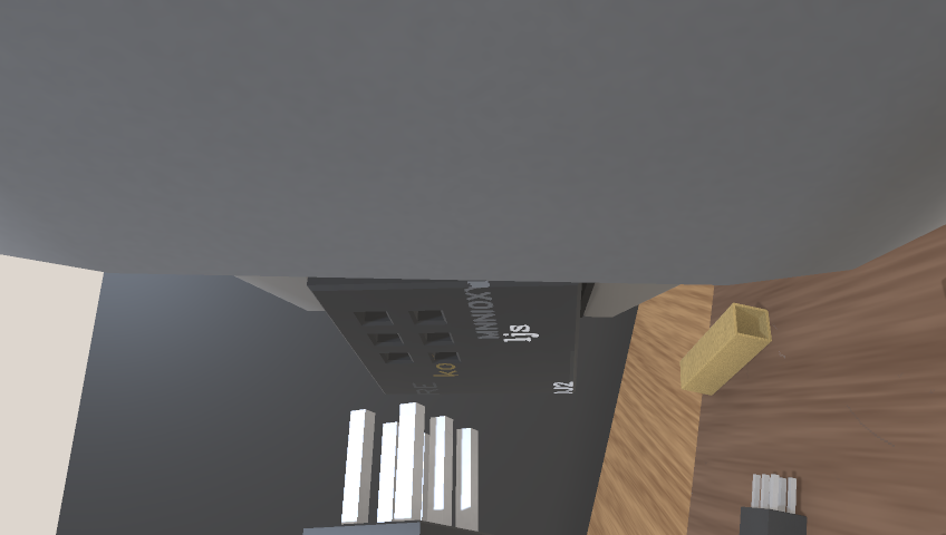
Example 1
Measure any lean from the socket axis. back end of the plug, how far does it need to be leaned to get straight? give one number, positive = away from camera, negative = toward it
-1.9°
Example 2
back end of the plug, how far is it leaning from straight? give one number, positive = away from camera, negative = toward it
+1.9°
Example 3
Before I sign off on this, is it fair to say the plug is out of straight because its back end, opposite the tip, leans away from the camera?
Yes
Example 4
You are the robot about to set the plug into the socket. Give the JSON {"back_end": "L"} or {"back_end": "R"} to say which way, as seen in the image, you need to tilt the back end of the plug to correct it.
{"back_end": "L"}
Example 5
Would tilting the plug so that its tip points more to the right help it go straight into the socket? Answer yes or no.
yes
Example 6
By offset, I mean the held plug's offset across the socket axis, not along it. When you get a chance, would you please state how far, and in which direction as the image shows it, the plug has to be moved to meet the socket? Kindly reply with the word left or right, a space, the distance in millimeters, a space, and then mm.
left 2 mm
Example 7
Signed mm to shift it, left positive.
2 mm
